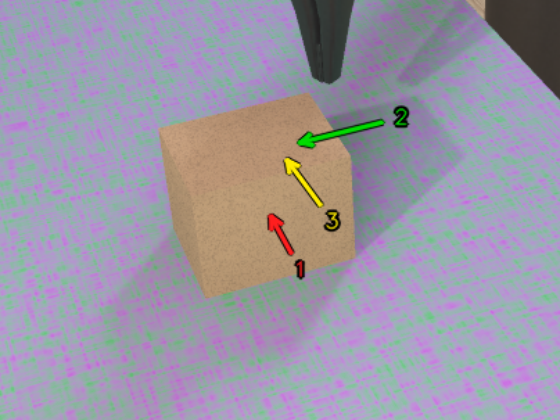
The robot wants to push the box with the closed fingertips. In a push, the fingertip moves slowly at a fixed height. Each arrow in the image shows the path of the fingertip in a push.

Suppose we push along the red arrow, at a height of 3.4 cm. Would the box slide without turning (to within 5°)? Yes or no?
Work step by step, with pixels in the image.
The push goes from (291, 252) to (271, 216).
In the image, it goes mostly up.
The center of mass is at (257, 193). Projected to the push's height, it's at (258, 200).
The push's line passes through the center of mass.
Pushing up, through the center of mass, slides it with almost no turn.
Answer: Yes
